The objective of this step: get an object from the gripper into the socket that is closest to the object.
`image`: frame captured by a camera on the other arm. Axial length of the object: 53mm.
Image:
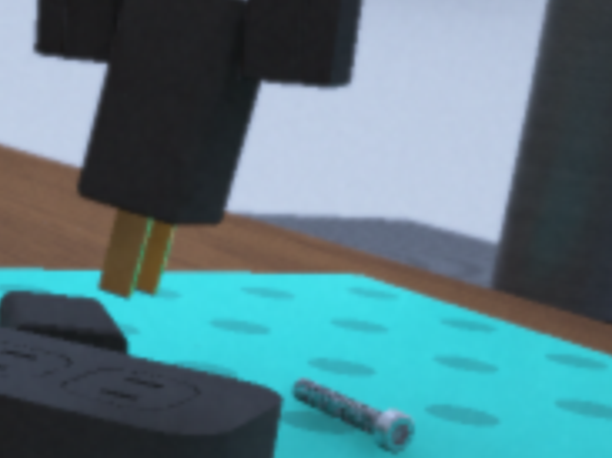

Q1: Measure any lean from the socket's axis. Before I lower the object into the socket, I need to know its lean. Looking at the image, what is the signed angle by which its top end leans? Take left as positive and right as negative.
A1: -8°
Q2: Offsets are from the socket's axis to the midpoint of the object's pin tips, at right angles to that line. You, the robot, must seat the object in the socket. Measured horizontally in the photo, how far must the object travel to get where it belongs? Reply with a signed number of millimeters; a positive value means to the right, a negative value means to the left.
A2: +3 mm
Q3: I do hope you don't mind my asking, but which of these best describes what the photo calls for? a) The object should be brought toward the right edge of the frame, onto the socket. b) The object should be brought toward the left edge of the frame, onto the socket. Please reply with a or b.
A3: a
